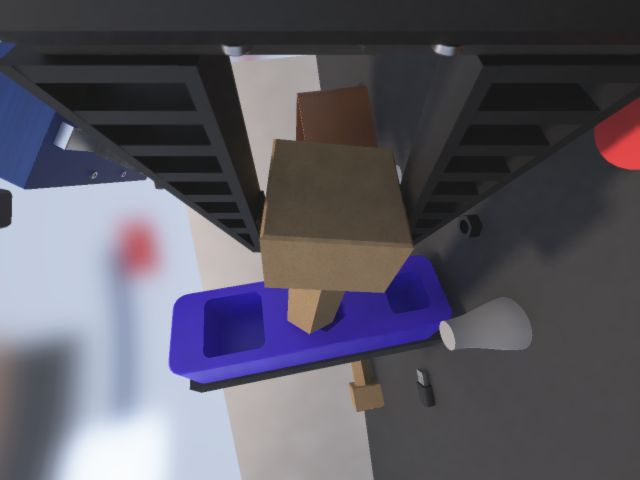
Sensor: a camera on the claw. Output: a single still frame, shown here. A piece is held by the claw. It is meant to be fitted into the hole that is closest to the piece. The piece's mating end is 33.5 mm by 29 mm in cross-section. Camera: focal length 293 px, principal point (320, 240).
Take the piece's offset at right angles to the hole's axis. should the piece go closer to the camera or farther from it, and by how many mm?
farther from the camera, 2.5 mm

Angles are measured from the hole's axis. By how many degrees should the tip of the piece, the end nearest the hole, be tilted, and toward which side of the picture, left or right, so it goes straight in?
6° to the right

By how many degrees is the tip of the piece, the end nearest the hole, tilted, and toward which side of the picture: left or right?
6° to the left

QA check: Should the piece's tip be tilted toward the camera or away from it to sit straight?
The tip should be tilted 2° away from the camera.

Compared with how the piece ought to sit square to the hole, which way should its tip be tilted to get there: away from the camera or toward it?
Away from the camera

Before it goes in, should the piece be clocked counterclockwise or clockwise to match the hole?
counterclockwise

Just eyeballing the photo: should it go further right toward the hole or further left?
It should go further right.

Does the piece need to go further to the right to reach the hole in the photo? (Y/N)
Y
